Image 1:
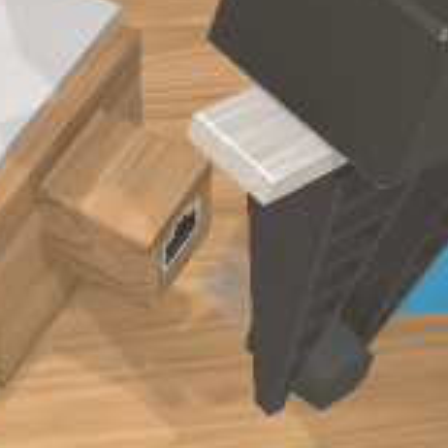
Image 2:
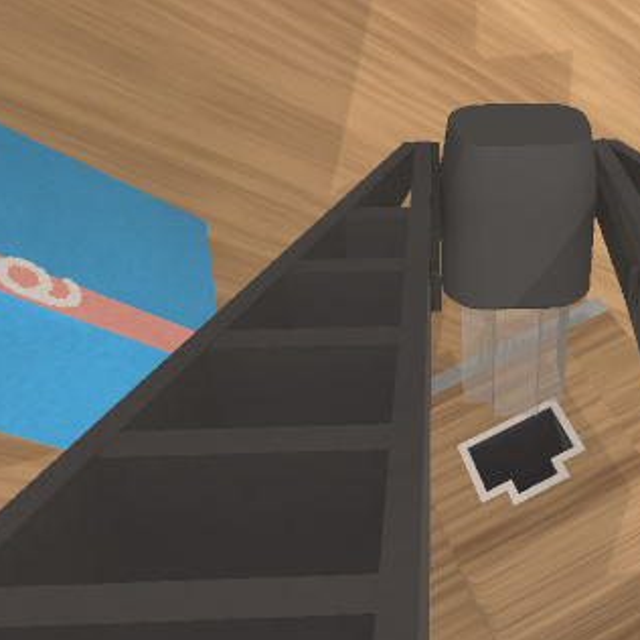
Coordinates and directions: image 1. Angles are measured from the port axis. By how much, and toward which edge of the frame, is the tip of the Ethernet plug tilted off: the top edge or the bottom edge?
15° toward the top edge
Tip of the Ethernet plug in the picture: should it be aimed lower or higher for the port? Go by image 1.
lower
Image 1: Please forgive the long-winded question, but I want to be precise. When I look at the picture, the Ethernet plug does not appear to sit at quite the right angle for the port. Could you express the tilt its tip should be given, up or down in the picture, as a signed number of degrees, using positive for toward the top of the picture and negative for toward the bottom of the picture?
-15°
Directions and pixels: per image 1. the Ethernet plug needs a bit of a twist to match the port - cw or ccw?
ccw
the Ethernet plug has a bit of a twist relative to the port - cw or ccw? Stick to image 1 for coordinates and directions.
cw
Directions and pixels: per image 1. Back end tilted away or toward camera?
toward
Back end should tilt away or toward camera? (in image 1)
away
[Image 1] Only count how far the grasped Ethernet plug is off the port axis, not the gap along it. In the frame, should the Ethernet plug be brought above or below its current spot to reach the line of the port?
Above
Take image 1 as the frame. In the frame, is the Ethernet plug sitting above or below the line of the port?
Below
